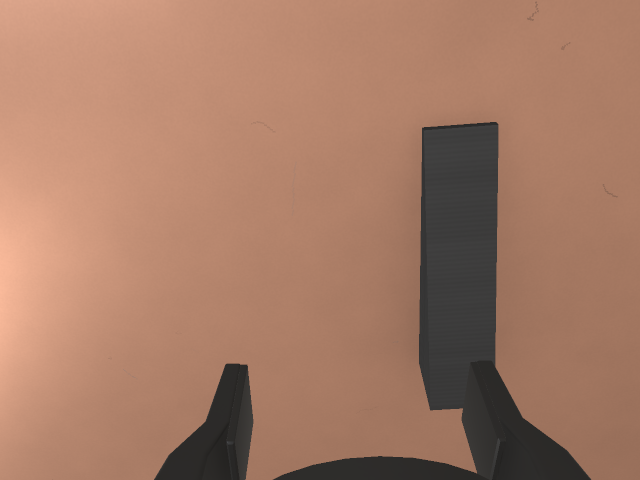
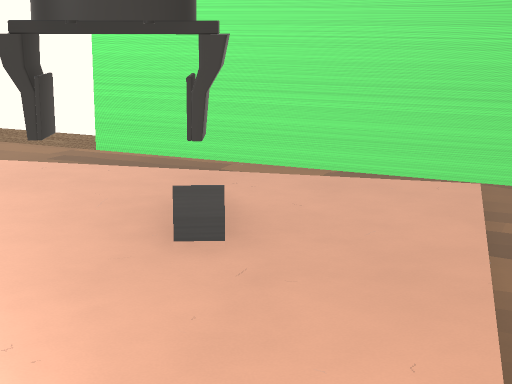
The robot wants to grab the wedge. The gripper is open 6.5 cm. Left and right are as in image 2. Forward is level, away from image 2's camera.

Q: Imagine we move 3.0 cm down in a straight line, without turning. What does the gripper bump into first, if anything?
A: The wedge
